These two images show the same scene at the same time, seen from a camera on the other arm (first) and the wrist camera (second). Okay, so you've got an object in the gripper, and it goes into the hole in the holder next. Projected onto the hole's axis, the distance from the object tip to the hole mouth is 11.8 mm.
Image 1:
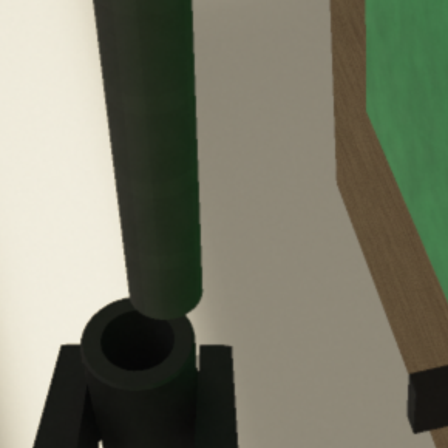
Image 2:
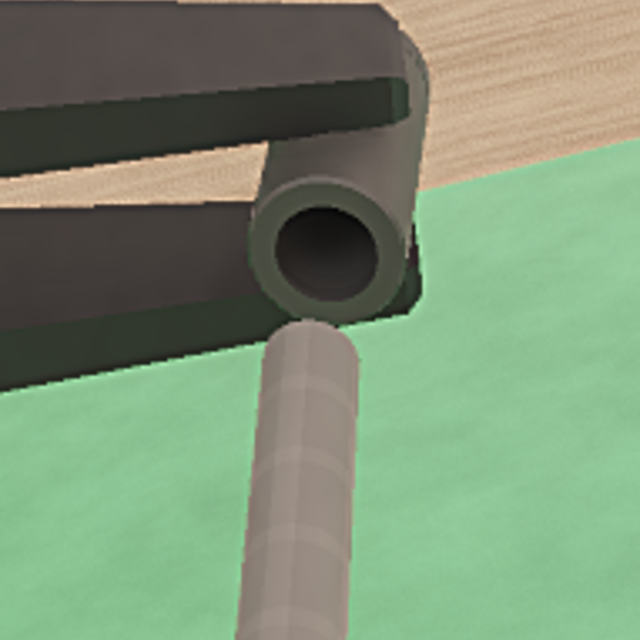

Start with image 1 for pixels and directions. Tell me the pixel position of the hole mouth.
(137, 340)
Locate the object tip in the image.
(165, 291)
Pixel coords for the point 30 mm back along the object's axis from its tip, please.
(150, 95)
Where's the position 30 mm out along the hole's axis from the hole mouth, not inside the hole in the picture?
(115, 183)
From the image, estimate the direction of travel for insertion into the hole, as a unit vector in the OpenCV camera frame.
[0.00, 0.55, 0.83]
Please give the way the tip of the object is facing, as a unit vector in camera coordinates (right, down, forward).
[-0.01, 0.60, 0.80]
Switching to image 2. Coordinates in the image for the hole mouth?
(326, 254)
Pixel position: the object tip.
(311, 364)
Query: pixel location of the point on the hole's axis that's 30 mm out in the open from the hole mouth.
(293, 433)
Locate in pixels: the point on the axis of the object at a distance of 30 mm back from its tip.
(297, 559)
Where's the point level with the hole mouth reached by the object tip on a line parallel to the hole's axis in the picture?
(323, 297)
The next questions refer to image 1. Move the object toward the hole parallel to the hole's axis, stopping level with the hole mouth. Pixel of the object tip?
(171, 344)
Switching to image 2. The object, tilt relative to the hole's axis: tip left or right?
Left
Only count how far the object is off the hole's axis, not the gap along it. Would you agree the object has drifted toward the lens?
No
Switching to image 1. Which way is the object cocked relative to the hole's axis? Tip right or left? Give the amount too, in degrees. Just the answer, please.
Left, 1°
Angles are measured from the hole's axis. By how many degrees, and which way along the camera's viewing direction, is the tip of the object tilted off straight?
3° toward the camera
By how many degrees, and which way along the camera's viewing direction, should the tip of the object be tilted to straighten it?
3° away from the camera
